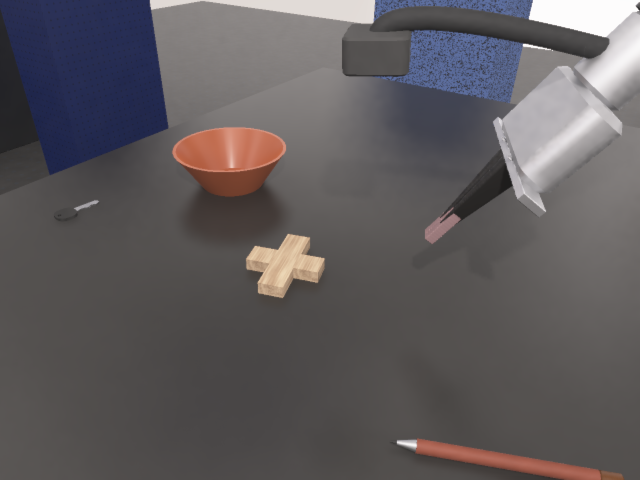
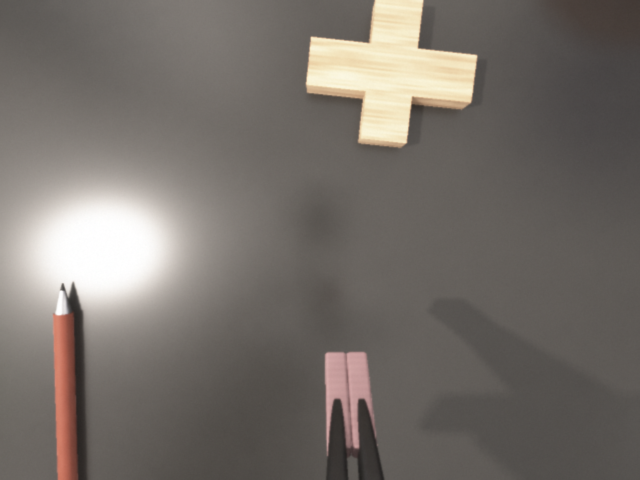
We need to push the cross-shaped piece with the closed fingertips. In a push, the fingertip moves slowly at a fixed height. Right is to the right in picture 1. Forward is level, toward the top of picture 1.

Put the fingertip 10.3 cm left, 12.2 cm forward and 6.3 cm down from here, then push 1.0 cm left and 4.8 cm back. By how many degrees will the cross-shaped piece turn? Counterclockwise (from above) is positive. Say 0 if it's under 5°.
0
